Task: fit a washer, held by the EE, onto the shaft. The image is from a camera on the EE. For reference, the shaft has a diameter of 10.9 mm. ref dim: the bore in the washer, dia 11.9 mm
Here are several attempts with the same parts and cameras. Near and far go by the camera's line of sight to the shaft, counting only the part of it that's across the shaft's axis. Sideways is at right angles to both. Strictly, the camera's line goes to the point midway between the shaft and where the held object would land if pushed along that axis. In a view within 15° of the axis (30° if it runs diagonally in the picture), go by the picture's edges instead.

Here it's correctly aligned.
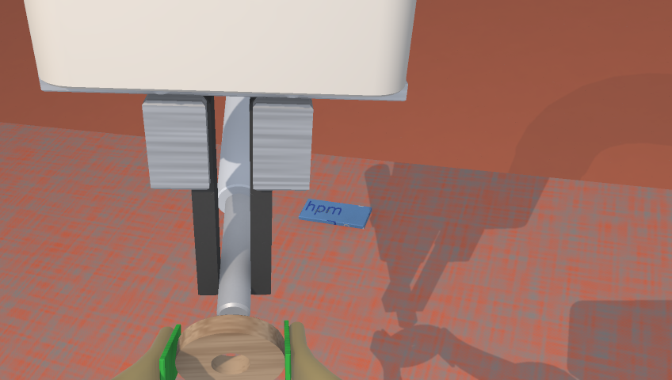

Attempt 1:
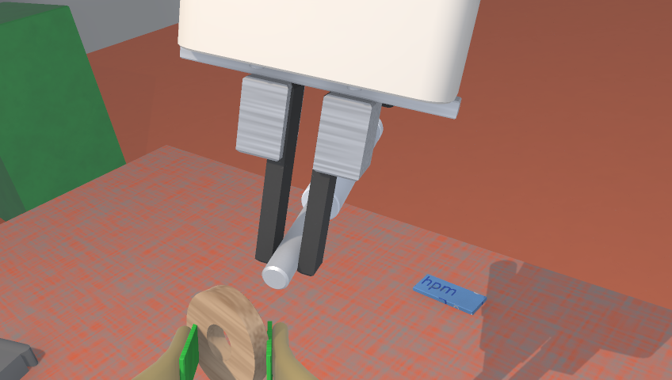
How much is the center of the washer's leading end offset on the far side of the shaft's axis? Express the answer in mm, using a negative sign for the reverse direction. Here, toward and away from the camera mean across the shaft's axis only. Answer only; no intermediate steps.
-7.8
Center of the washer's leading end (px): [235, 334]
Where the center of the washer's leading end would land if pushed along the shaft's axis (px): [278, 264]
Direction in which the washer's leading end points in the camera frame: [0.65, -0.21, 0.73]

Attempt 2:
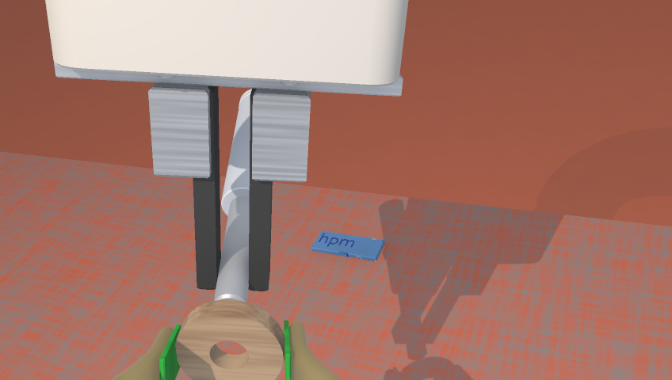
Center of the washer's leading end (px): [233, 340]
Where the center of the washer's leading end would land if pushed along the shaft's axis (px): [237, 307]
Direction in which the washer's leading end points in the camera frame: [0.04, -0.48, 0.88]

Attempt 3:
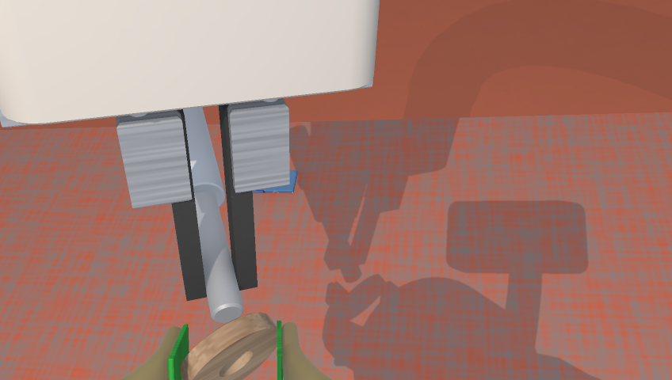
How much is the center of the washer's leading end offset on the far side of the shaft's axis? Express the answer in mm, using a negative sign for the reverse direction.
-3.2
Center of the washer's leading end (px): [225, 347]
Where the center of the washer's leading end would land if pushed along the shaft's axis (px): [217, 312]
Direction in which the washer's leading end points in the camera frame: [-0.59, -0.67, 0.44]

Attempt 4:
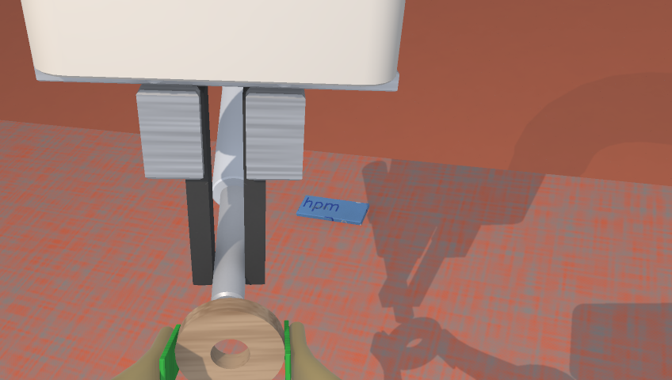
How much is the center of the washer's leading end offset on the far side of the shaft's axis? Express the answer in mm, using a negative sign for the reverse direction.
-0.4
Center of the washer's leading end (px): [231, 339]
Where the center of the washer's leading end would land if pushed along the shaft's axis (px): [233, 303]
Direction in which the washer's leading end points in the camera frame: [-0.08, -0.45, 0.89]

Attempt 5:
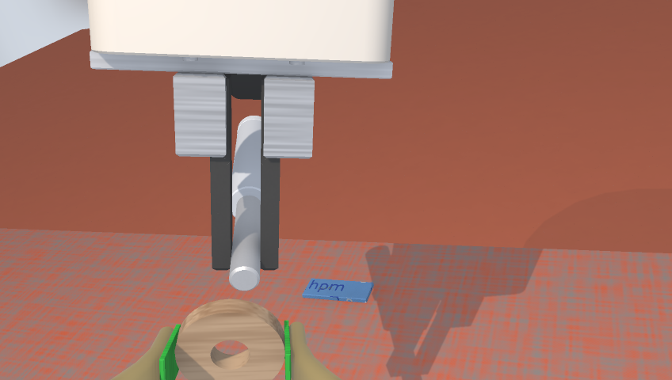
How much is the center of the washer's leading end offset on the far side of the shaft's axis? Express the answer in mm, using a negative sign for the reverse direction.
1.1
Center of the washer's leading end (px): [231, 340]
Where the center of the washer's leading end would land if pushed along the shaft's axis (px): [236, 282]
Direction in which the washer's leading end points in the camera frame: [-0.08, -0.47, 0.88]

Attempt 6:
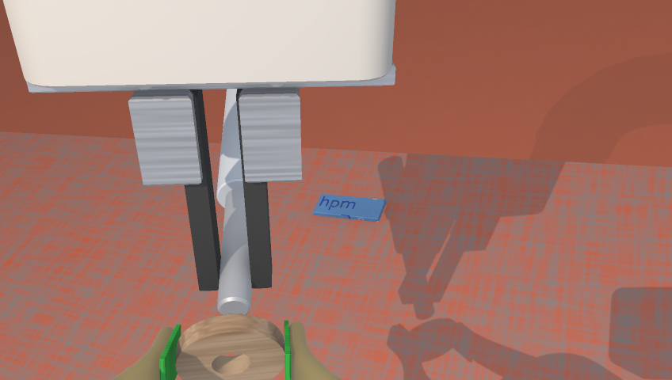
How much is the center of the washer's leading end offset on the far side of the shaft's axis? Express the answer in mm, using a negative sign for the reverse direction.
1.8
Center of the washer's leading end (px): [231, 345]
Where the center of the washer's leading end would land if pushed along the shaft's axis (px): [232, 312]
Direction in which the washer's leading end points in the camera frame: [-0.15, -0.66, 0.73]

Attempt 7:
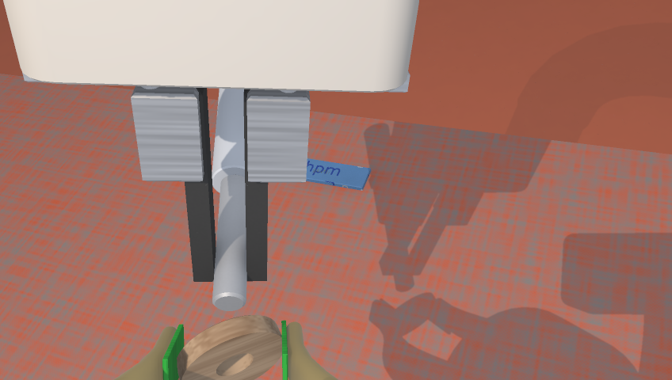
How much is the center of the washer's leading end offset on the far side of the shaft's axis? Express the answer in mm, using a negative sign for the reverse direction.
3.0
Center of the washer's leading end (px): [228, 346]
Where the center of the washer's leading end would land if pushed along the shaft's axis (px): [230, 308]
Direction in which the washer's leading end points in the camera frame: [-0.43, -0.69, 0.59]
